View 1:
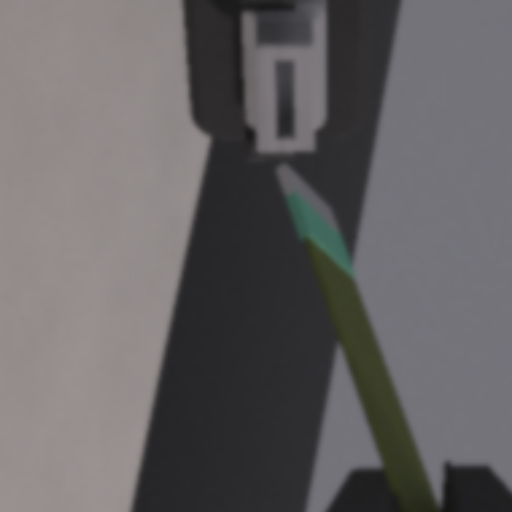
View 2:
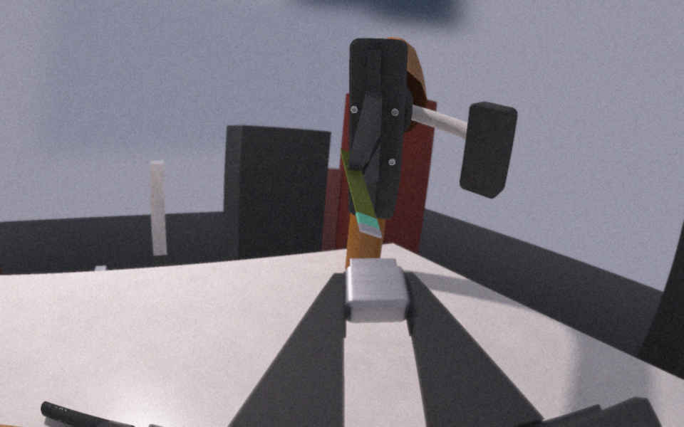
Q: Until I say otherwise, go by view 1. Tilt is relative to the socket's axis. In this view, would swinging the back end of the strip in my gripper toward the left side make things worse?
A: No
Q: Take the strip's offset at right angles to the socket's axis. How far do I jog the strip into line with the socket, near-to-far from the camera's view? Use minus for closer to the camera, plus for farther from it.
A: +1 mm
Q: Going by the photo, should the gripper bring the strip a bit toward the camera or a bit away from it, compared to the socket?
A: A bit away from the camera, 1 mm.
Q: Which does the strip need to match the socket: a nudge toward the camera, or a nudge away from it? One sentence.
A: It needs a nudge away from the camera.
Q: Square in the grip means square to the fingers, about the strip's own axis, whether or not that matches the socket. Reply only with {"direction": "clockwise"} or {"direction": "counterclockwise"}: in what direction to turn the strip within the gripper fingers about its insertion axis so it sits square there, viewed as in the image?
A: {"direction": "clockwise"}
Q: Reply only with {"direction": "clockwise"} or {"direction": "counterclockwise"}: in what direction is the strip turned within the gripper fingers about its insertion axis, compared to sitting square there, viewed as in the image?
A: {"direction": "counterclockwise"}
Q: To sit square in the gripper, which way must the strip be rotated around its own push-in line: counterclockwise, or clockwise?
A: It must be rotated clockwise, by 30 degrees.
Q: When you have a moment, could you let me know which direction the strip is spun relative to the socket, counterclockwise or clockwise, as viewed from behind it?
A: Counterclockwise
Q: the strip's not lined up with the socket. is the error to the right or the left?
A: to the right
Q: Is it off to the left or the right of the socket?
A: right
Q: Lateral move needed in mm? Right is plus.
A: -2 mm
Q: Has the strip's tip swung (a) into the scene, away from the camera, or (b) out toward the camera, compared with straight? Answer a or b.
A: b
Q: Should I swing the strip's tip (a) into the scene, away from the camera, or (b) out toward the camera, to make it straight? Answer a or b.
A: a
